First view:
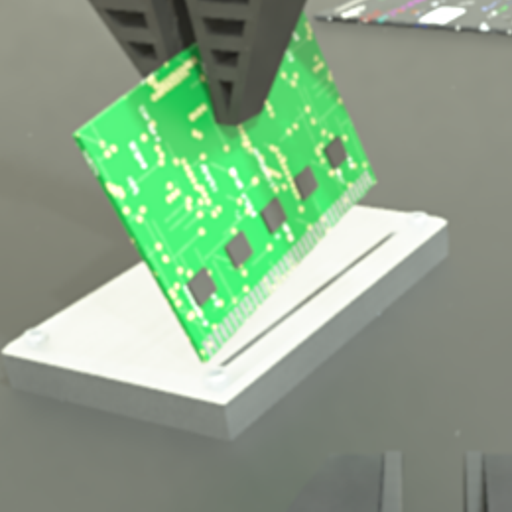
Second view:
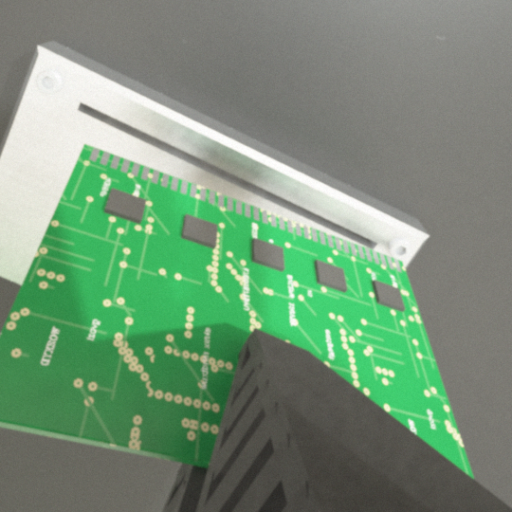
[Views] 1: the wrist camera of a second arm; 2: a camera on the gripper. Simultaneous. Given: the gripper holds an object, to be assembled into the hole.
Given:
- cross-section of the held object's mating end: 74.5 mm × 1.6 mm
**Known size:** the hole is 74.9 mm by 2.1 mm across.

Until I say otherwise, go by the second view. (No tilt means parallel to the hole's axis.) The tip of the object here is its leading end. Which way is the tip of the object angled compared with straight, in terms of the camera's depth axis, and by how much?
Toward the camera, 18°
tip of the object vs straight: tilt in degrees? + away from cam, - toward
-18°
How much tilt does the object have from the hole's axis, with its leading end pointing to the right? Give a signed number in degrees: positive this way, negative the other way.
-1
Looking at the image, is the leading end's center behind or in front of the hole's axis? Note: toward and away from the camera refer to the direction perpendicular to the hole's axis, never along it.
behind
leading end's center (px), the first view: (296, 264)
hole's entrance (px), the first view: (317, 292)
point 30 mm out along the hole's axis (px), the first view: (302, 161)
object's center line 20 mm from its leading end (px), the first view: (256, 181)
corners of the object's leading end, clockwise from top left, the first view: (368, 185), (373, 184), (211, 358), (205, 359)
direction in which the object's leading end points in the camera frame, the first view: [0.36, 0.76, 0.55]
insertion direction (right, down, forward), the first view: [0.05, 0.82, 0.58]
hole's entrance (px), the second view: (234, 179)
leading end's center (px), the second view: (257, 209)
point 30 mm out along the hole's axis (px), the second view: (228, 247)
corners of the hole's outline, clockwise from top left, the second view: (85, 104), (373, 241), (369, 248), (81, 112)
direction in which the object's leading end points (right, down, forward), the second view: [0.00, -0.60, 0.80]
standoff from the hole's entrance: 9.1 mm
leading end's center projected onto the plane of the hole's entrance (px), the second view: (256, 192)
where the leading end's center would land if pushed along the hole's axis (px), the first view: (301, 303)
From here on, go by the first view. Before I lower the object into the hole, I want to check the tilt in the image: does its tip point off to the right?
Yes
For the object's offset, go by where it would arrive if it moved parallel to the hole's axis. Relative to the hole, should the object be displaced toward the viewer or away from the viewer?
Away from the viewer
